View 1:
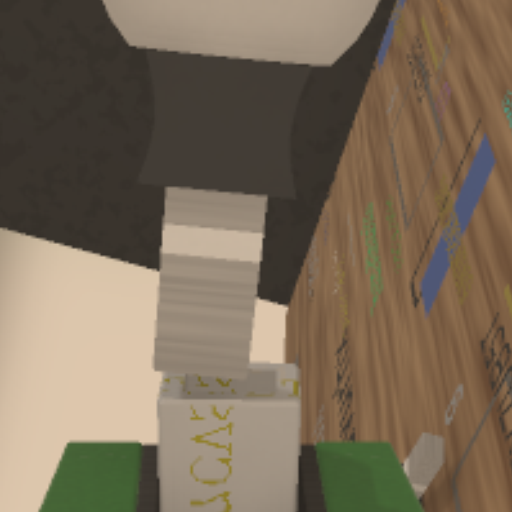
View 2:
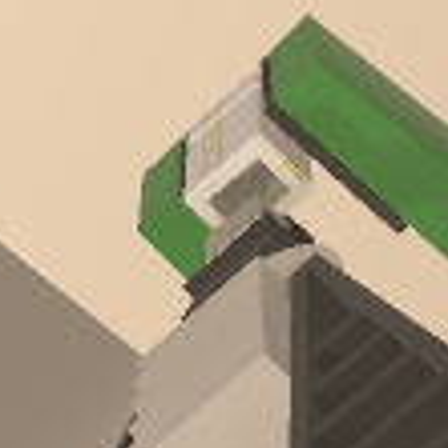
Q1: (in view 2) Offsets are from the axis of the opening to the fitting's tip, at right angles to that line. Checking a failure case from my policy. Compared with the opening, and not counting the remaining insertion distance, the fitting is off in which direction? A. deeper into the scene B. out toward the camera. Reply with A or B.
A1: A
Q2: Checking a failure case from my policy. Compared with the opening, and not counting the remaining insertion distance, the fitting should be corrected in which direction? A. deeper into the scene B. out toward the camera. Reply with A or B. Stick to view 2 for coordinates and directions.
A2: B
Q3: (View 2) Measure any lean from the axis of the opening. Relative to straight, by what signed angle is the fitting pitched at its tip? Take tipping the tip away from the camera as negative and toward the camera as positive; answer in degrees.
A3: -7°
